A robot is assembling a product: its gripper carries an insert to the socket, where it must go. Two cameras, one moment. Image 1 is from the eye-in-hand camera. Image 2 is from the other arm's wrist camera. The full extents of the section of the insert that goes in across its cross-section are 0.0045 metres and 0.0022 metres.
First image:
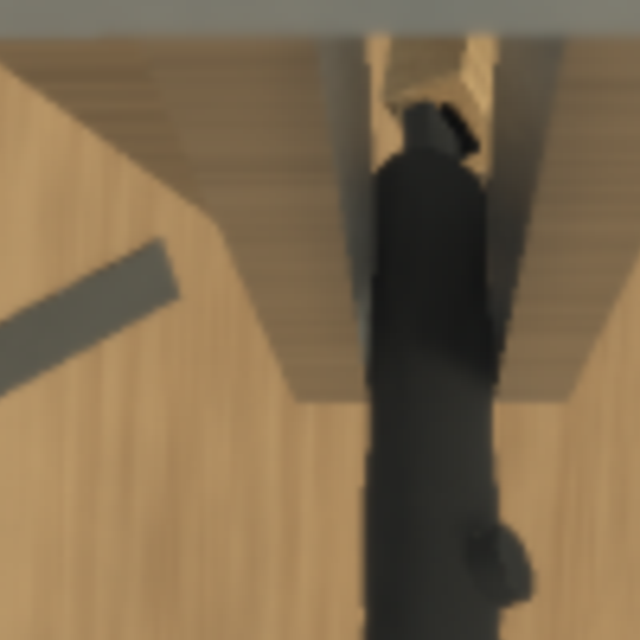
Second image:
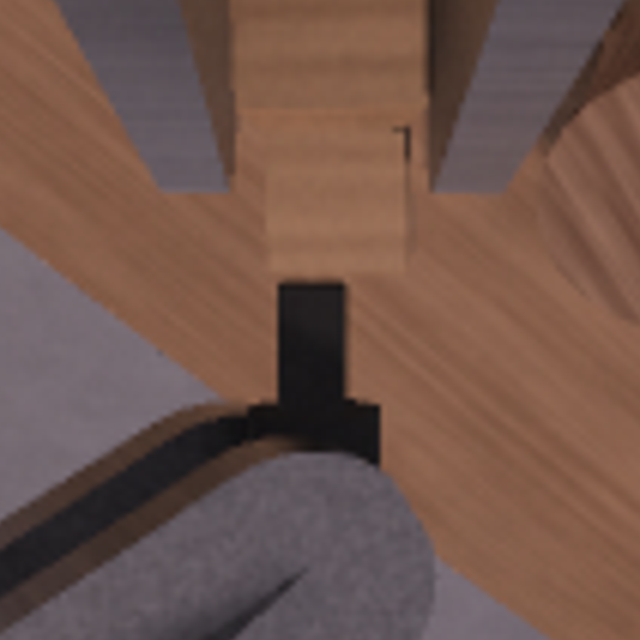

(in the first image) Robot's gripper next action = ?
Swing the insert's back end 4° to the left and 4° further from the camera, pivoting on its tip. Move the insert 1.5 mm to the right and 1.6 mm further from the camera. Then push it straight in.
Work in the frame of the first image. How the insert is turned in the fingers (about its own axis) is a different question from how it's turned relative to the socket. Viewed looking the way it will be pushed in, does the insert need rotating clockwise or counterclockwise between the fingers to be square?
clockwise
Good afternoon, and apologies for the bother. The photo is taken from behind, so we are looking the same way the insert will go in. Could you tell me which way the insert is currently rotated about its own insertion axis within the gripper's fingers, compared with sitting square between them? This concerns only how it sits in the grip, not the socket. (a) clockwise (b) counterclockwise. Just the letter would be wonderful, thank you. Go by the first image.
b
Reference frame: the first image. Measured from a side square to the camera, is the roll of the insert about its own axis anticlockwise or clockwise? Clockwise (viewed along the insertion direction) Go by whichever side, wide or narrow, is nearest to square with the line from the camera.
Anticlockwise
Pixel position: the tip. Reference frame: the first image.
[430, 124]
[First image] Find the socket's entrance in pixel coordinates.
[451, 132]
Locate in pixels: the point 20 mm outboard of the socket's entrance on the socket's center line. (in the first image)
[428, 332]
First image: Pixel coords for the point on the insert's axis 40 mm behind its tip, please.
[432, 566]
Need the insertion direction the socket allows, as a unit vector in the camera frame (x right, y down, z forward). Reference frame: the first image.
[0.07, -0.73, 0.68]
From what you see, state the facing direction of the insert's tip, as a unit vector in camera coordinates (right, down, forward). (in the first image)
[-0.01, -0.70, 0.72]
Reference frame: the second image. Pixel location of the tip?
[311, 283]
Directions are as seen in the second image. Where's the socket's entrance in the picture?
[343, 264]
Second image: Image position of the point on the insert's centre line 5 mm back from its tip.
[312, 357]
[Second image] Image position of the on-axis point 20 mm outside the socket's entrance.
[352, 544]
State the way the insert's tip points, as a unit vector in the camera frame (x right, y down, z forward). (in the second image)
[-0.02, -1.00, -0.08]
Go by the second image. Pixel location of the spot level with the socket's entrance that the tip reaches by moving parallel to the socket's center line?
[310, 263]
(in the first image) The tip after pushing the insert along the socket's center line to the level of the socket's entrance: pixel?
[432, 112]
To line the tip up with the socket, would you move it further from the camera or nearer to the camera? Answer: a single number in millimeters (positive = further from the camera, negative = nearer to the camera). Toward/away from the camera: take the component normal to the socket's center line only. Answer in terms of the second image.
-0.6
